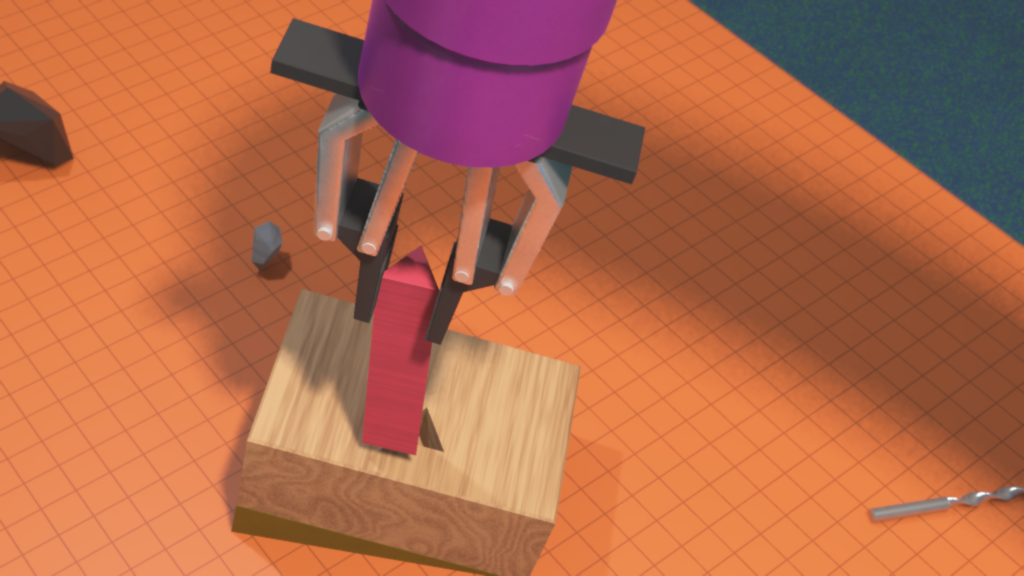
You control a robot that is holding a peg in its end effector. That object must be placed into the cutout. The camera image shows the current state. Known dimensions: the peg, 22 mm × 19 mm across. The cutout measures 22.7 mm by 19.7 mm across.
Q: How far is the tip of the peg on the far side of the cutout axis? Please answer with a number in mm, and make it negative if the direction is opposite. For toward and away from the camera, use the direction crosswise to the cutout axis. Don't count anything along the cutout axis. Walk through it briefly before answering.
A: Tip at (392, 437), cutout at (420, 432)
Gap along the axis ≈ 7.2 mm
Pushed straight in, it lands at (389, 447)
Its miss has a component of 23.2 px nearer to the camera
Scale that way ≈ 2.04 px/mm
Offset = 23.2 / 2.04 = 11.4 mm
Final answer: -11.4
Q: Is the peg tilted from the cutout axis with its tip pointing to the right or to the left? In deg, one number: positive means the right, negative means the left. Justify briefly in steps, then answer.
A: Tip at (392, 437)
50 mm back along its center line: (402, 358)
If it were straight, that would be at (415, 361)
The difference has a component of 13.1 px to the left
At about 2.71 px/mm, that's 13.1 / 2.71 = 4.8 mm
Its back end leans asin(4.8 / 50) = 6° that way, so its tip points to the right
Final answer: +6
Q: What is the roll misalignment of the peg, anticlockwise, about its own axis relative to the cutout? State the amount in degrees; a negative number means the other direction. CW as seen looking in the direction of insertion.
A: -2
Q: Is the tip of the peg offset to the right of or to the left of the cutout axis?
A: left
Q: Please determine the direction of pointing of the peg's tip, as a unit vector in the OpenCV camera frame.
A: [-0.14, 0.66, 0.74]
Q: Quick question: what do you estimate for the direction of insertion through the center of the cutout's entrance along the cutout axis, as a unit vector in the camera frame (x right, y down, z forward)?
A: [-0.23, 0.63, 0.74]
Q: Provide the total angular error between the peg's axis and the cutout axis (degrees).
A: 6
